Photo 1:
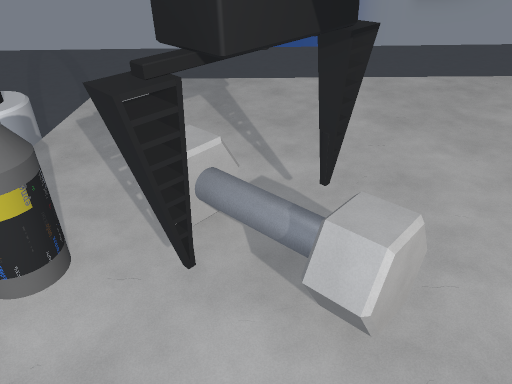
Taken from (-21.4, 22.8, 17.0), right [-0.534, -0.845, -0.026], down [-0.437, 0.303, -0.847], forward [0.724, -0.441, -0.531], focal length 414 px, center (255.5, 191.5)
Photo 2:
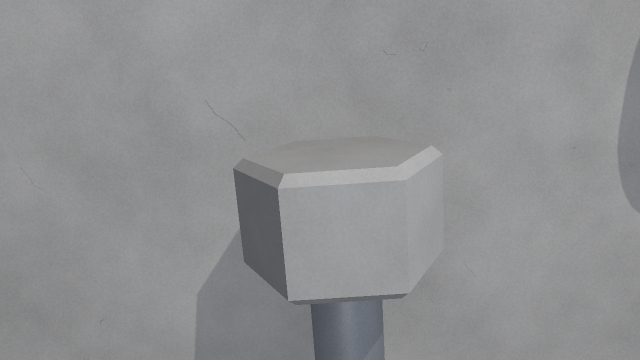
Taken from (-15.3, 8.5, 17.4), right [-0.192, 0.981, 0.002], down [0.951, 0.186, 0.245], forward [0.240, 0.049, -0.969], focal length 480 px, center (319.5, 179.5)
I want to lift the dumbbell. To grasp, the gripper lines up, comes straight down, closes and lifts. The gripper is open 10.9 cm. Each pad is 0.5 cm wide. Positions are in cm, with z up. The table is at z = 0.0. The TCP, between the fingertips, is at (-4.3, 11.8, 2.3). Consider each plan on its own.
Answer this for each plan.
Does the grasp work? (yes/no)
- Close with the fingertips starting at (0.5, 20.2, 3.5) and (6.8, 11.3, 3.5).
no
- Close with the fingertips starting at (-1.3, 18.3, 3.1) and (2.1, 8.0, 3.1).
no
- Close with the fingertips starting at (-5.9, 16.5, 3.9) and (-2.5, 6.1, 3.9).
no
